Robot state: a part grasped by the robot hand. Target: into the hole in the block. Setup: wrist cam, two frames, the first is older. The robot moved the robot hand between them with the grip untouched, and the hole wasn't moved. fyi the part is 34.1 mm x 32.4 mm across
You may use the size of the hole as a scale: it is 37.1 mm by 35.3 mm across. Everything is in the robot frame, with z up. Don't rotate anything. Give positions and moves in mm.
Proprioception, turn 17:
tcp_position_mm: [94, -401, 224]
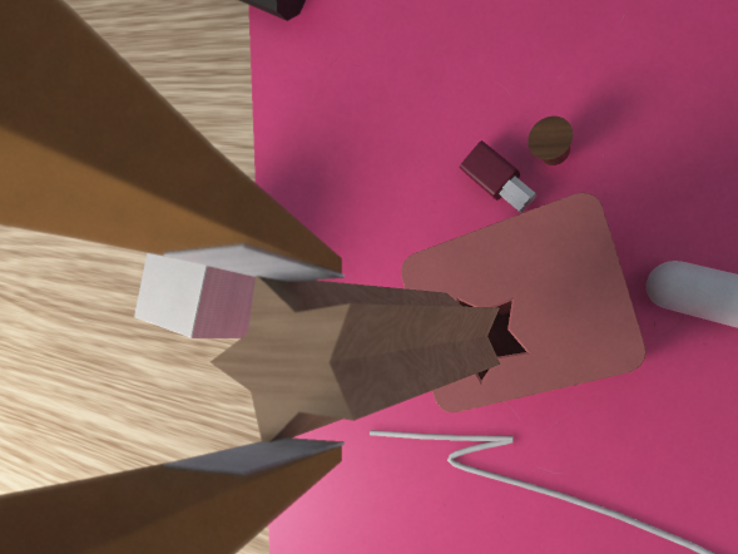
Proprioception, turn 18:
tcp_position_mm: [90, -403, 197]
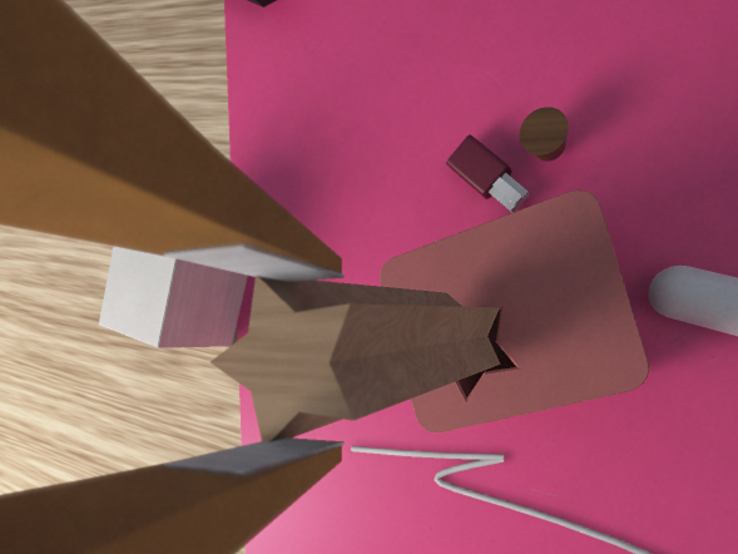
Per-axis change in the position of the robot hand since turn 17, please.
[-4, -2, -27]
